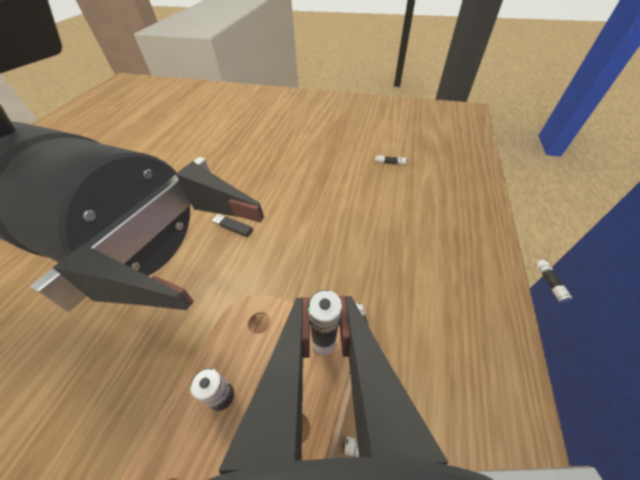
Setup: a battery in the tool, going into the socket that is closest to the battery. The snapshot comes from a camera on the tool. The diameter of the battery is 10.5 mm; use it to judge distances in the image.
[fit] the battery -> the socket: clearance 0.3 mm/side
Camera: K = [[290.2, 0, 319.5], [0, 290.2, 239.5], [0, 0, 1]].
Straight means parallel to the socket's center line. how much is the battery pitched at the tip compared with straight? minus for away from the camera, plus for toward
-5°
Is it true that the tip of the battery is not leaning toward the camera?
Yes
